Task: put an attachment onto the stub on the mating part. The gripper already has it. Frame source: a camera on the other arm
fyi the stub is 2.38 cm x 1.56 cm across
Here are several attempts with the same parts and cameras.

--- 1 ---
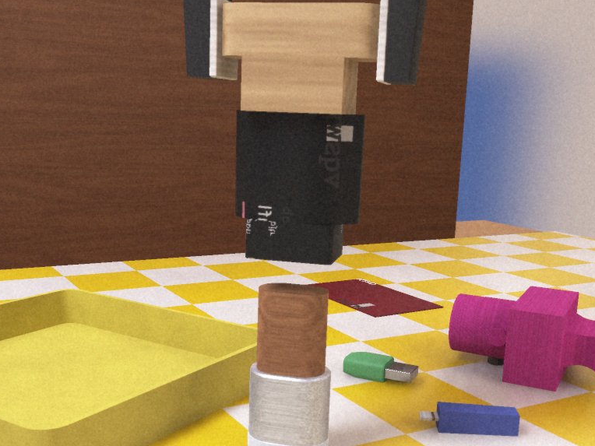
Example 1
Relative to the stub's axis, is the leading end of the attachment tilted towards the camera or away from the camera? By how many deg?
0°

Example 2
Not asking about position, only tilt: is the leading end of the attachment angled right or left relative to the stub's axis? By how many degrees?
0°

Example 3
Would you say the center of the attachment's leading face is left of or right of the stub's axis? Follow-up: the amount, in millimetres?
0.0 mm

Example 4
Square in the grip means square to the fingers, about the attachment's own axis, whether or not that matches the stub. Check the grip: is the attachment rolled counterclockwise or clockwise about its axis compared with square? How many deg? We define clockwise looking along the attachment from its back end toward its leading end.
0°

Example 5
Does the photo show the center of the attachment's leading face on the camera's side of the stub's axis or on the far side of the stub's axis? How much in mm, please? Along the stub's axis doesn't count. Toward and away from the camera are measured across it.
0.0 mm

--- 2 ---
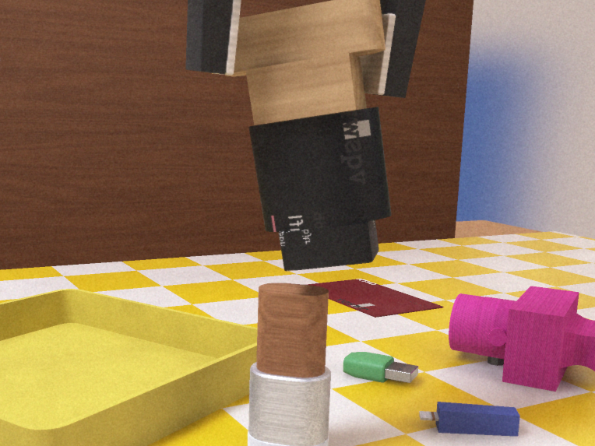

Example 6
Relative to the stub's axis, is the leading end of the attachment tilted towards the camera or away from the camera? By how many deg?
towards, 1°

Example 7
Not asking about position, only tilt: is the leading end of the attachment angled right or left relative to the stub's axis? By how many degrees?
right, 11°

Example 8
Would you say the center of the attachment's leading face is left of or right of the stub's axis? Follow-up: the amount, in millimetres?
right, 12.6 mm

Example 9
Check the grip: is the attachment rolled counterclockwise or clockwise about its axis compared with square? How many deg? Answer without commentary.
clockwise, 33°

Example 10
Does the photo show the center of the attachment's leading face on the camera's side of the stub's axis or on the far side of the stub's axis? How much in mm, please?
camera's side, 3.2 mm

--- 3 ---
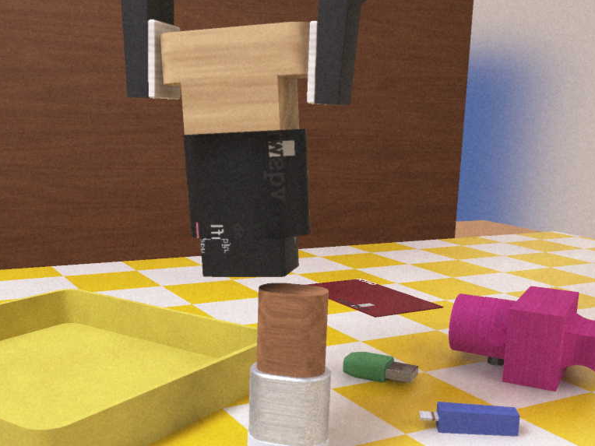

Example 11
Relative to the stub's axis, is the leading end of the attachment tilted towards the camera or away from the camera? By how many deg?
towards, 2°

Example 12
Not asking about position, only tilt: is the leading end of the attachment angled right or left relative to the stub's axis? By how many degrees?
right, 5°

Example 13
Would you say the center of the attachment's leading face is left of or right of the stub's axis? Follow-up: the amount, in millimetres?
left, 14.3 mm

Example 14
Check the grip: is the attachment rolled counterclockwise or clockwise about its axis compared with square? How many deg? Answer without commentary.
0°

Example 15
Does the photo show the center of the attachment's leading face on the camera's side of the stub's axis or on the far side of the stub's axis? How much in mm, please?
far side, 5.6 mm
